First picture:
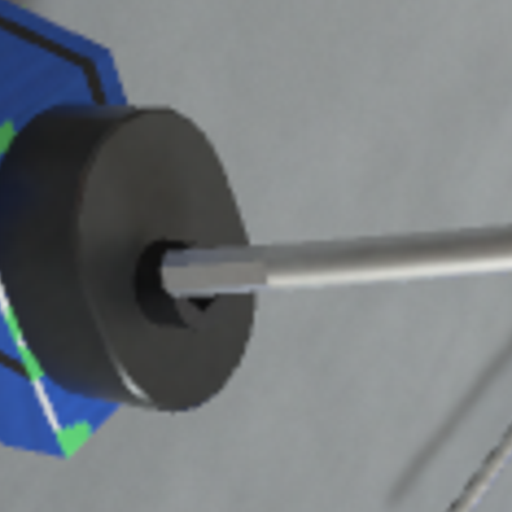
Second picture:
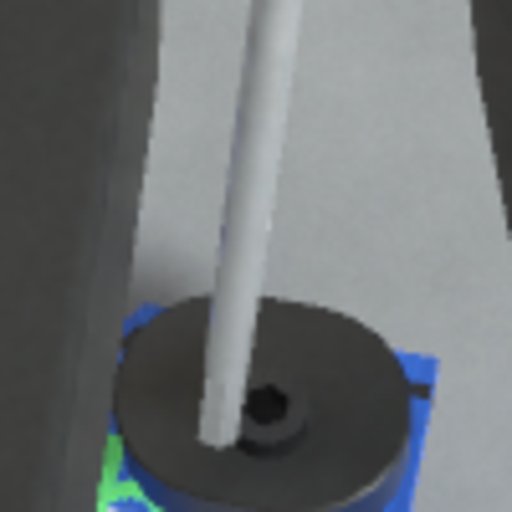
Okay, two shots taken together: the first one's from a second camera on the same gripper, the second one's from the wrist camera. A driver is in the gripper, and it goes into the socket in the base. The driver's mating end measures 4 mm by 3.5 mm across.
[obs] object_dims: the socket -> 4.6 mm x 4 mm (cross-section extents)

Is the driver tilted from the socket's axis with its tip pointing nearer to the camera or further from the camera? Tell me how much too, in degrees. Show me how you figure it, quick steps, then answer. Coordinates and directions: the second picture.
Tip at (217, 433)
50 mm back along its center line: (269, 49)
If it were straight, that would be at (187, 213)
The difference has a component of 173.2 px further from the camera
At about 11.52 px/mm, that's 173.2 / 11.52 = 15.0 mm
Its tail end leans asin(15.0 / 50) = 17° that way, so its tip points nearer to the camera
=> nearer, 17°
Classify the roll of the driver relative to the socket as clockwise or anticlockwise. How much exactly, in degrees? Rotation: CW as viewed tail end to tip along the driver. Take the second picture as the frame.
Unclear from this view: probably between 7° clockwise and 21° anticlockwise. I'd look again from closer, or from another side.
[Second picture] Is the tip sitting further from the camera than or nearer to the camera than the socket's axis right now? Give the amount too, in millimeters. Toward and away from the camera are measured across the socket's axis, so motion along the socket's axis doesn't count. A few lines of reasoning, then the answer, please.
The second picture: tip at (217, 433), socket at (266, 405)
The first picture: tip at (168, 274), socket at (201, 286)
Let g be the gap along the axis, d the offset away from the second picture's camera, and s the offset to the right in the second picture
s ≈ -4.8 mm
In the second picture it looks -2.4 mm out along the axis: 0.34 g + 0.94 d + 0.03 s = -2.4
In the first picture it looks -3.0 mm out along the axis: 0.76 g + 0.4 d + 0.52 s = -3.0
Solving: g = 0.7 mm, d = -2.7 mm
=> nearer, 2.7 mm
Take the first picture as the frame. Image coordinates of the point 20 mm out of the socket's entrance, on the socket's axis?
(380, 303)
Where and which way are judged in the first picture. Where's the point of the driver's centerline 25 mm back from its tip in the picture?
(437, 254)
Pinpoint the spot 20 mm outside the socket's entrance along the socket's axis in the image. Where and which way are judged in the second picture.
(260, 328)
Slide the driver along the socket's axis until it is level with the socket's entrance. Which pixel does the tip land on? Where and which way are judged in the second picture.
(217, 435)
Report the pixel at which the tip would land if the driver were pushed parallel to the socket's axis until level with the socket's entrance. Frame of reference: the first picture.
(162, 273)
